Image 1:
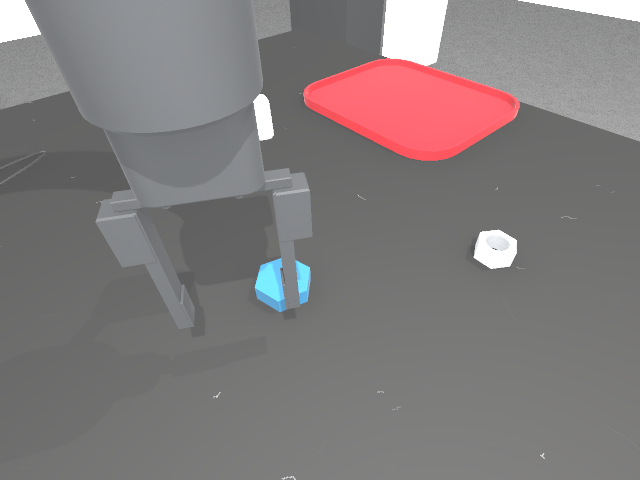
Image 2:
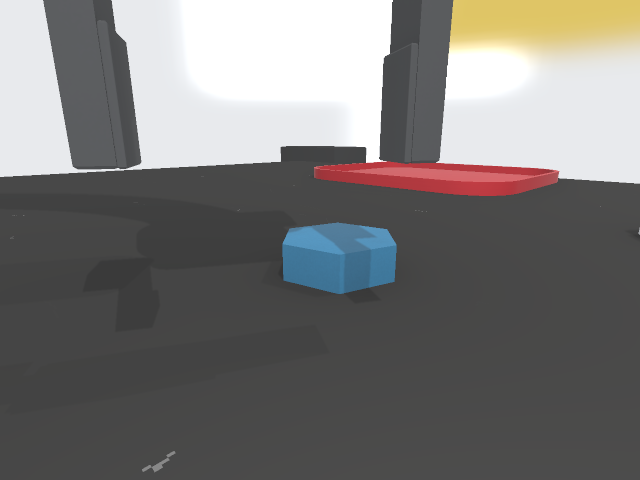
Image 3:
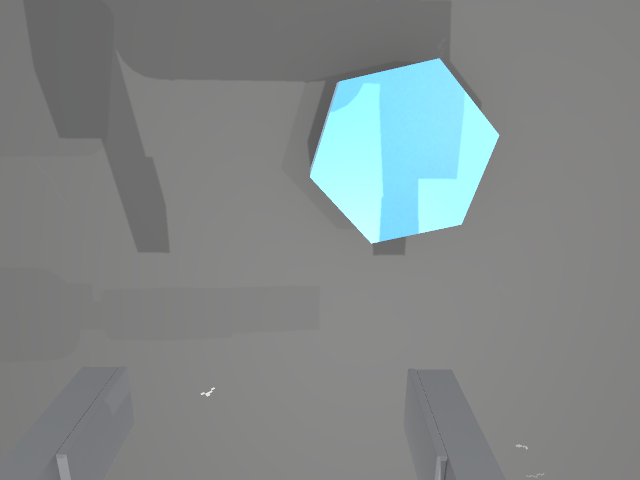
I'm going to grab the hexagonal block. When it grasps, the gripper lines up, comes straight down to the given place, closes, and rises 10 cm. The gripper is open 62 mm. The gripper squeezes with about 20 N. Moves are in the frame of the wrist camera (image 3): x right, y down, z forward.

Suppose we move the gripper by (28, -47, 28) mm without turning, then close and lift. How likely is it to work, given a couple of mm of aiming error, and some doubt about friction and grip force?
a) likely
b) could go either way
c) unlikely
b

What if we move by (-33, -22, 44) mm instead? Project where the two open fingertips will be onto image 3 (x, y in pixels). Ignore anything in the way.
(84, 280) and (277, 282)
